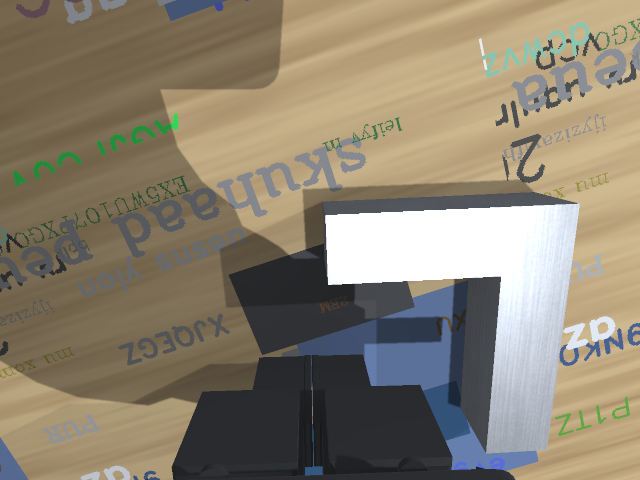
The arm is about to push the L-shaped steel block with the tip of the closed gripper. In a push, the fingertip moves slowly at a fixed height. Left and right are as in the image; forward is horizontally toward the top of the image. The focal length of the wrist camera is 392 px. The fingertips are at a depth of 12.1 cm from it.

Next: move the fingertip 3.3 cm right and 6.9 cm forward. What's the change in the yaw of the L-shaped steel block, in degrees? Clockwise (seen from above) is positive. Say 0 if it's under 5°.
48

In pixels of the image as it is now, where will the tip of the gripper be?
(435, 141)

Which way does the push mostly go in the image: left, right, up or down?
up
